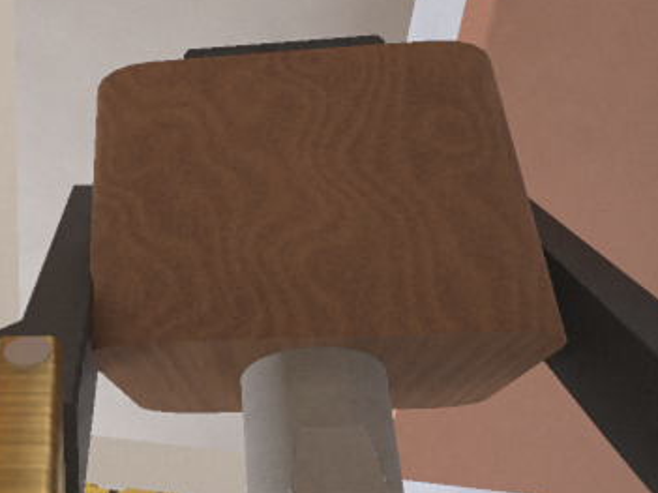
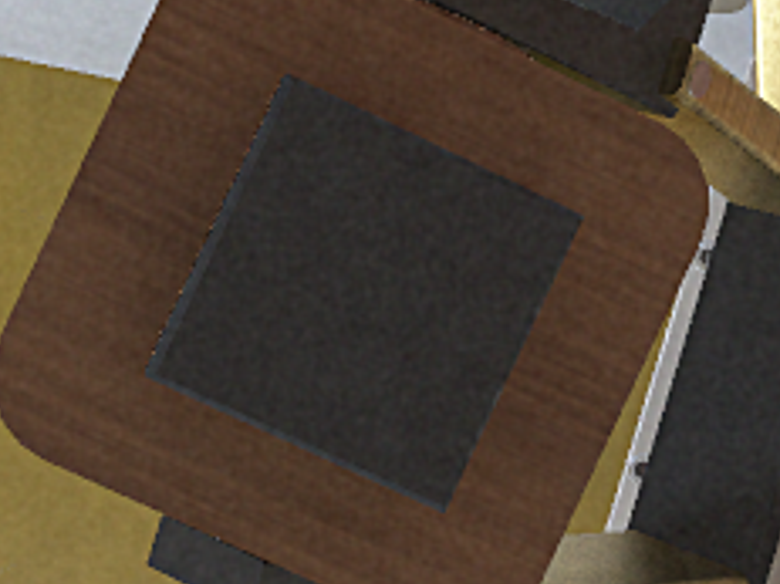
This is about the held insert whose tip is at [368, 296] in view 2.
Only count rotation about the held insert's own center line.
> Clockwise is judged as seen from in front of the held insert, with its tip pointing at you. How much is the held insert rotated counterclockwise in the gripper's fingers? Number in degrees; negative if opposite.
-8
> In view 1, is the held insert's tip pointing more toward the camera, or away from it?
away
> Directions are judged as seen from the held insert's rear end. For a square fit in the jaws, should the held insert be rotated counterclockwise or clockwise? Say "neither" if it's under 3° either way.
clockwise
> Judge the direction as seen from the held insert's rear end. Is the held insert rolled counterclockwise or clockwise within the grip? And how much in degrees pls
8° counterclockwise
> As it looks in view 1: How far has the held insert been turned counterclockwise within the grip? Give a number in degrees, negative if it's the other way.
8
